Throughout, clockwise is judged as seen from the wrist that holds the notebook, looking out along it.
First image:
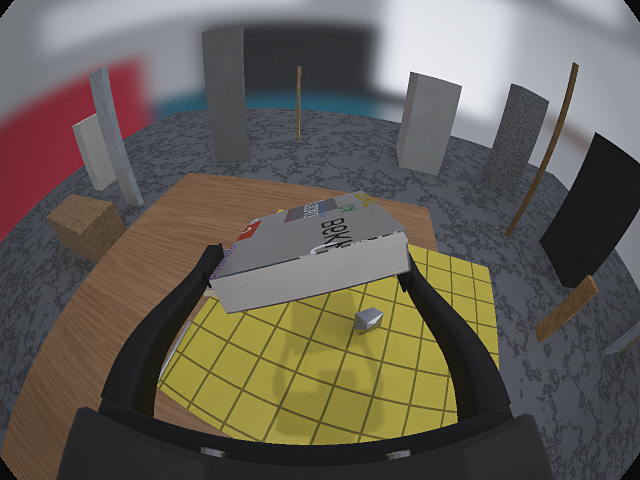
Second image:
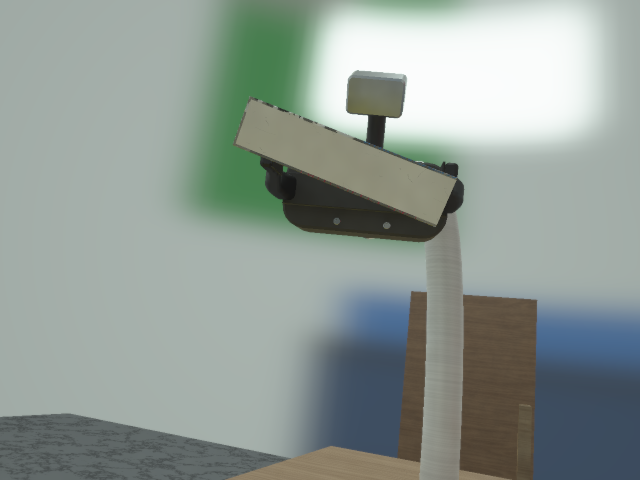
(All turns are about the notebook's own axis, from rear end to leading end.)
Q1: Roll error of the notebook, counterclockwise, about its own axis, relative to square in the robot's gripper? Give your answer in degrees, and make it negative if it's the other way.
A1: 17
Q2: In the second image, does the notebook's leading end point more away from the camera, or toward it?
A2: toward
